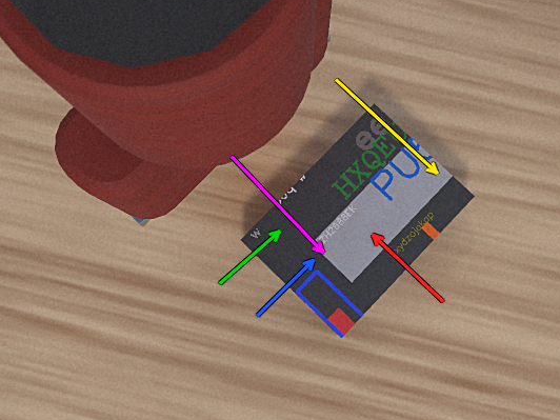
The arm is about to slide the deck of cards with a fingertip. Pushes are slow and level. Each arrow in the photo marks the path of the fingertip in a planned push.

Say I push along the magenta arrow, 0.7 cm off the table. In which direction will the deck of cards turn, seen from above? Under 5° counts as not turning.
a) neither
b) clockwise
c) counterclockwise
c
